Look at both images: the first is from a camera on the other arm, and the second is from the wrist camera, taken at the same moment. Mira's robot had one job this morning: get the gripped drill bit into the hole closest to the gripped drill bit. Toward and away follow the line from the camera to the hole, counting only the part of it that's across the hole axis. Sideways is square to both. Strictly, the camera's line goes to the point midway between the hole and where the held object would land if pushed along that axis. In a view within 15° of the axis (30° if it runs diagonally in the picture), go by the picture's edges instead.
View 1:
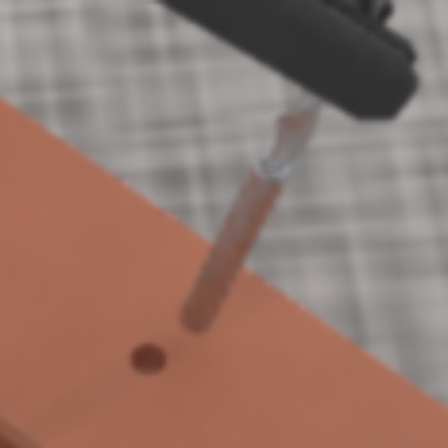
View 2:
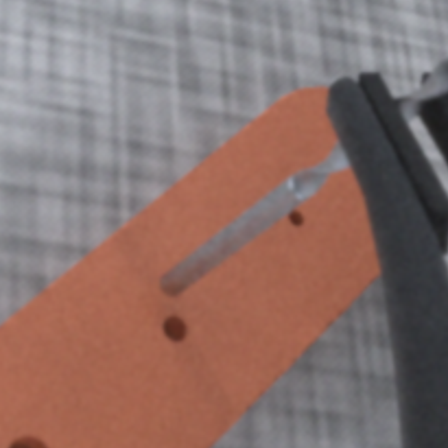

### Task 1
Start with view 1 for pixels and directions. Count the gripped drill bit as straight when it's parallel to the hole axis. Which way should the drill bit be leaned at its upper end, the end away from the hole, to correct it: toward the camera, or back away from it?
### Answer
Back away from it

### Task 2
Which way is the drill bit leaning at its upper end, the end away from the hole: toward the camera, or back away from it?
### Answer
Toward the camera

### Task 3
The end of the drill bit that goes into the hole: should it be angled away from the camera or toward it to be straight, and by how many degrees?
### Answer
Toward the camera, 8°

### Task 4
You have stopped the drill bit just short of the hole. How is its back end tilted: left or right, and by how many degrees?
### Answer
Right, 10°

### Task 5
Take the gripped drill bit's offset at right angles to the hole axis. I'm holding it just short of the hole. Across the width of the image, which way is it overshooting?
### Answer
To the right.

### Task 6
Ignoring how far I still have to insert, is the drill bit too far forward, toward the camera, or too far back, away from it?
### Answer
It's too far back.
